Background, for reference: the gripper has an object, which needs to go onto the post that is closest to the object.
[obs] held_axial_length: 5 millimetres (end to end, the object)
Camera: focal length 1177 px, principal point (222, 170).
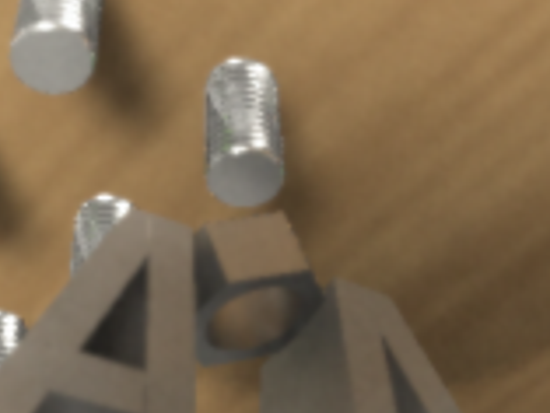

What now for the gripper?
Swing the object's back end 17 degrees left and 11 degrees towards the camera, pivoting on its leading end. Move the object 1.3 mm right. Then push it straight on.
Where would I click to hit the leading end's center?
(229, 260)
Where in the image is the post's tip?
(244, 179)
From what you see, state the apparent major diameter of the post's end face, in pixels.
78
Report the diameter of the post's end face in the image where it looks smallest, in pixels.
59
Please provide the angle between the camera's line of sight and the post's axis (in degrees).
40
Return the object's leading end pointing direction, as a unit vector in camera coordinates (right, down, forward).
[-0.32, -0.73, 0.61]
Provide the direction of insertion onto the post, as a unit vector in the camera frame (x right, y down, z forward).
[-0.01, -0.64, 0.77]
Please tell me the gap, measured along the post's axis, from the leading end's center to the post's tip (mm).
8.3
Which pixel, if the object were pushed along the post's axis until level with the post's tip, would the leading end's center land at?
(227, 181)
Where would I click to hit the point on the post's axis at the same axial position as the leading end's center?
(248, 257)
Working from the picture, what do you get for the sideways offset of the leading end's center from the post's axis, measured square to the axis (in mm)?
1.3
